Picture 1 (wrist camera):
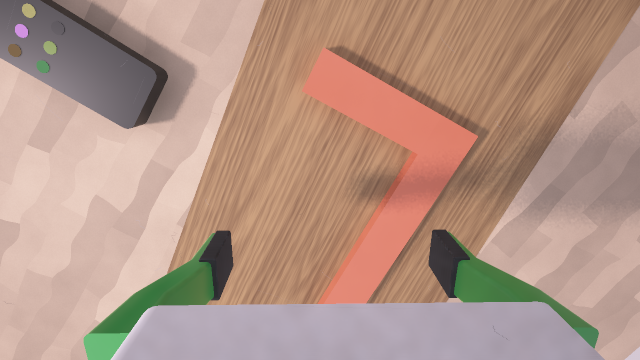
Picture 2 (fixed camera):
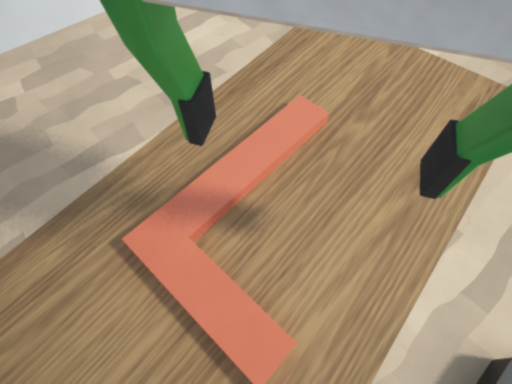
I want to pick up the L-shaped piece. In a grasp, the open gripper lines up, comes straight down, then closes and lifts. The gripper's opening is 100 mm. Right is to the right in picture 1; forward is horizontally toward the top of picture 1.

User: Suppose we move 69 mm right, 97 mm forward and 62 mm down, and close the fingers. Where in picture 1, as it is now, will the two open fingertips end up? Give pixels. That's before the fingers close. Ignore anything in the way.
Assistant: (359, 50) and (525, 51)

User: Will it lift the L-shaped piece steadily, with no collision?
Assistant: No.

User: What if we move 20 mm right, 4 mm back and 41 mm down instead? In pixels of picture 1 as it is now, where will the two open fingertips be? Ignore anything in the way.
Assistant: (280, 221) and (439, 220)

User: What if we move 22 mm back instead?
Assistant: (235, 287) and (425, 285)

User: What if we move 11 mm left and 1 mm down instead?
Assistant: (211, 248) and (408, 247)

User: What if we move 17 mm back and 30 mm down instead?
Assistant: (246, 249) and (411, 248)
